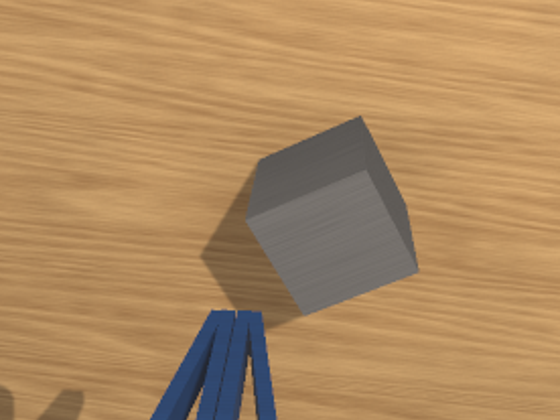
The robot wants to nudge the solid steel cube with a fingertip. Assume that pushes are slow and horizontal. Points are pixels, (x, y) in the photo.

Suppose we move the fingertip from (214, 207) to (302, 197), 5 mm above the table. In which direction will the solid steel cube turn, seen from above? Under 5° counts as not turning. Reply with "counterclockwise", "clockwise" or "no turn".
no turn
